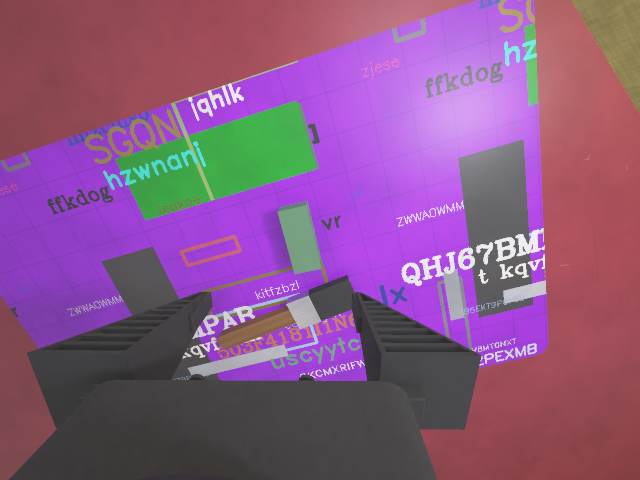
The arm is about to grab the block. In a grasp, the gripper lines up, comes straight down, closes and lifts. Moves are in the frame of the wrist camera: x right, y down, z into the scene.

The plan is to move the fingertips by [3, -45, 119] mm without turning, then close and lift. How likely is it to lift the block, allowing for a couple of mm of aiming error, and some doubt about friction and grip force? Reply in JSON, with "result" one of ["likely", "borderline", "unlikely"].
{"result": "likely"}
